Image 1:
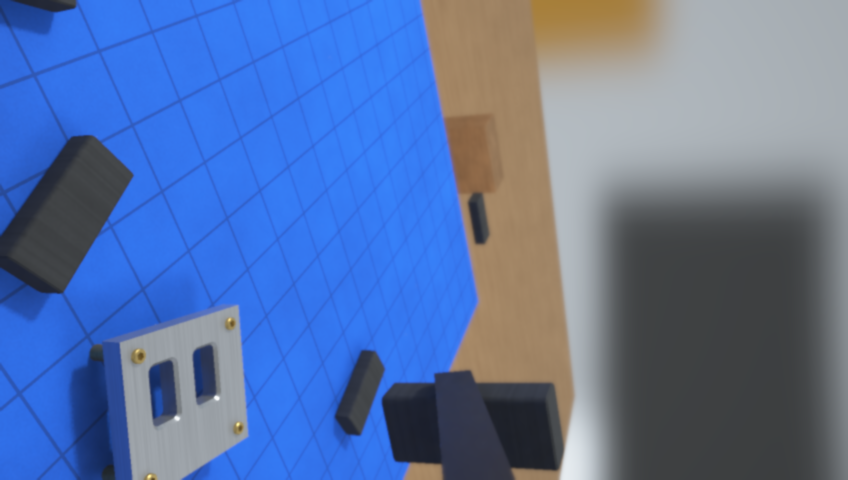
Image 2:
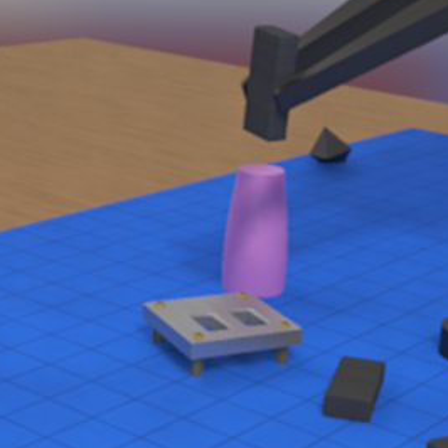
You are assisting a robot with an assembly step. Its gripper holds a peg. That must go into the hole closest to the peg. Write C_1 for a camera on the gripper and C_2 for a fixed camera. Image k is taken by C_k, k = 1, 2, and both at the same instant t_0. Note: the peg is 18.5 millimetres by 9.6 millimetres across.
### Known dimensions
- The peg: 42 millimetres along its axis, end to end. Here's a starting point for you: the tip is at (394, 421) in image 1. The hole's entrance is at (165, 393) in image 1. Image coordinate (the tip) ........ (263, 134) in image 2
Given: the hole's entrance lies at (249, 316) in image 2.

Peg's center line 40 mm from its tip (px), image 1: (549, 425)
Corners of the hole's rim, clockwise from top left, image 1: (150, 368), (175, 358), (180, 416), (155, 428)
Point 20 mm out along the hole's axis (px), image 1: (217, 399)
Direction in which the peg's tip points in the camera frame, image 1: [-0.91, 0.10, 0.39]
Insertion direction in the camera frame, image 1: [-0.93, 0.01, 0.38]
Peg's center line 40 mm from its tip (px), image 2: (276, 34)
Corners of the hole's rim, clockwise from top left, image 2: (228, 310), (249, 308), (269, 323), (249, 325)
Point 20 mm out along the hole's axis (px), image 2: (252, 271)
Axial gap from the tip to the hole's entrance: 77.7 mm
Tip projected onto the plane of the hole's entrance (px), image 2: (251, 316)
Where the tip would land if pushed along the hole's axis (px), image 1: (163, 394)
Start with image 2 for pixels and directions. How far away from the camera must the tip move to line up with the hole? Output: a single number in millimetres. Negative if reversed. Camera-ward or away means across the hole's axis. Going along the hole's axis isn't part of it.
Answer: -0.4
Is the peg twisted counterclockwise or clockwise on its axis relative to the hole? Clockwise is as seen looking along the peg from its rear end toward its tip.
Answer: Counterclockwise
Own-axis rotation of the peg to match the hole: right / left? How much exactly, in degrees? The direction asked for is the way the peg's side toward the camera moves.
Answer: Left, 8°
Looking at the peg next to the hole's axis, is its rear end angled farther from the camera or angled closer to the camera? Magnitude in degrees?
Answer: Closer, 4°
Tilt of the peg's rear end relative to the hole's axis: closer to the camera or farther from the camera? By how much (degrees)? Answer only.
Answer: Closer, 4°
